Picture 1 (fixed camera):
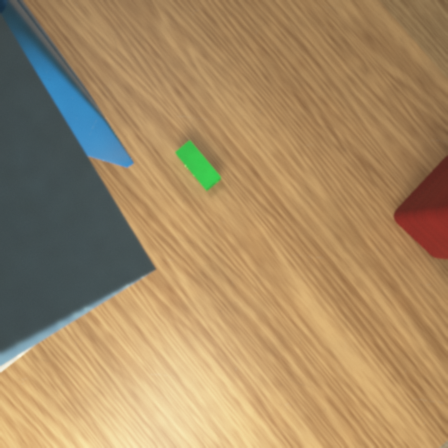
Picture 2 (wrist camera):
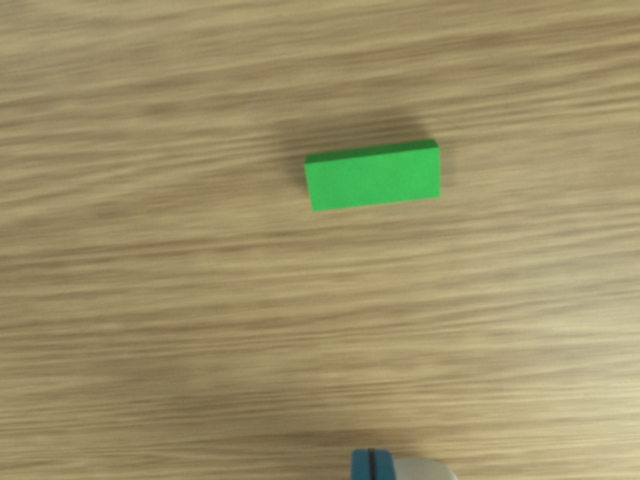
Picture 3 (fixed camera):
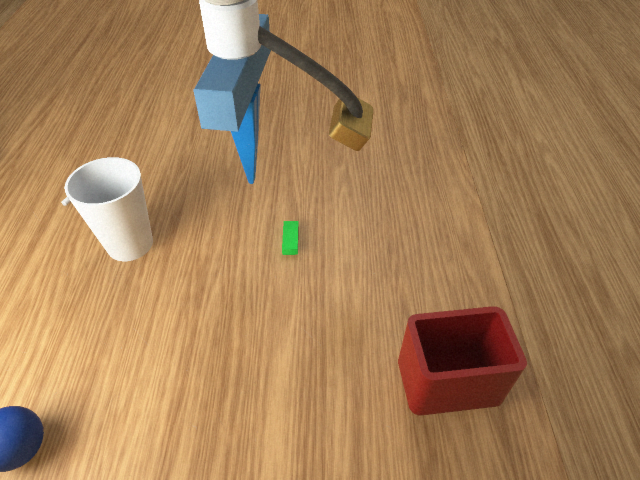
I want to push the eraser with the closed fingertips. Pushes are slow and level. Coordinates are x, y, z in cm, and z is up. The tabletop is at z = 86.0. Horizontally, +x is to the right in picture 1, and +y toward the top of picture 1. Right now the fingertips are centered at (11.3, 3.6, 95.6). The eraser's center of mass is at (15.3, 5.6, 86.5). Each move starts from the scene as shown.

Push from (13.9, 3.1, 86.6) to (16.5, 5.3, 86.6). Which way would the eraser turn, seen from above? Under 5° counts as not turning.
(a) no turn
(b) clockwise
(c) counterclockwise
c

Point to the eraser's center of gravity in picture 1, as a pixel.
(198, 166)

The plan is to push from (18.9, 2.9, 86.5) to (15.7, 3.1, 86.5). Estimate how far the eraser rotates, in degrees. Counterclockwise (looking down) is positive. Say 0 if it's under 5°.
-19

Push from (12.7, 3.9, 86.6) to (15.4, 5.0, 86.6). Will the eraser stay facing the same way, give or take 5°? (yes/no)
no
